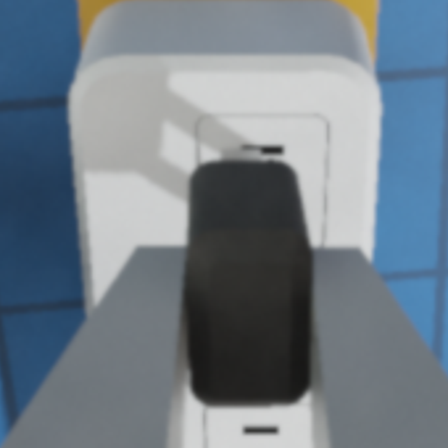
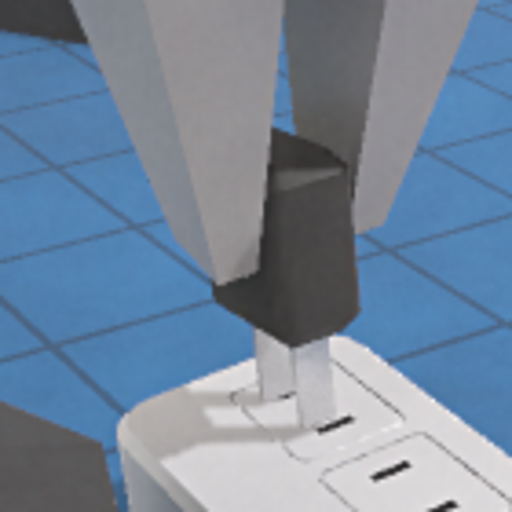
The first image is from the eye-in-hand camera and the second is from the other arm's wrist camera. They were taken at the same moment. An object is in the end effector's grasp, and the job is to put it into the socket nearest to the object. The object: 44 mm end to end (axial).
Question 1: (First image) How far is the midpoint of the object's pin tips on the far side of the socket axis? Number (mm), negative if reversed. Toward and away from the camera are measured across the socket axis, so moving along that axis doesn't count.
0.2
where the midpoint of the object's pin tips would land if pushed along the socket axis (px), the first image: [240, 186]
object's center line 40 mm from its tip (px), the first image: [249, 318]
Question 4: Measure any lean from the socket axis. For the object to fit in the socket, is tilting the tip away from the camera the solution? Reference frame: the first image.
No
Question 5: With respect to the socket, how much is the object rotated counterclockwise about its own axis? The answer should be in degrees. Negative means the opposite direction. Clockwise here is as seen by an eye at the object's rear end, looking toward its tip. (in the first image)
0
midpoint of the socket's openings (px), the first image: [262, 185]
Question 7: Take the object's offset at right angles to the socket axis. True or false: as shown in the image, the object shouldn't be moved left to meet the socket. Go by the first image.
True
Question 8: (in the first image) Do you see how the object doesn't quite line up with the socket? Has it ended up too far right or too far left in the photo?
It's ended up too far left.
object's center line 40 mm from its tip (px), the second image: [269, 168]
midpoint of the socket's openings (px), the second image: [315, 407]
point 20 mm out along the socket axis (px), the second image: [307, 300]
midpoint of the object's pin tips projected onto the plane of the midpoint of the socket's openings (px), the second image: [298, 415]
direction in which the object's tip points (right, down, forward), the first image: [-0.02, -0.35, 0.94]
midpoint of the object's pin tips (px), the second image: [298, 409]
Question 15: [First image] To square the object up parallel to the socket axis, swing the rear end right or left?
left
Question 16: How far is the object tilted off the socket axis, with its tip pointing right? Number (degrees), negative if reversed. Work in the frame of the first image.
-2
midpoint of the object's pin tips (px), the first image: [240, 189]
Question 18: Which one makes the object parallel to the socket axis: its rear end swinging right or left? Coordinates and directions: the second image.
right
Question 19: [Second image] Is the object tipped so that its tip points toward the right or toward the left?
Its tip points toward the right.
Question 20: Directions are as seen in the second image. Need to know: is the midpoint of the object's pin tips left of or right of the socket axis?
left
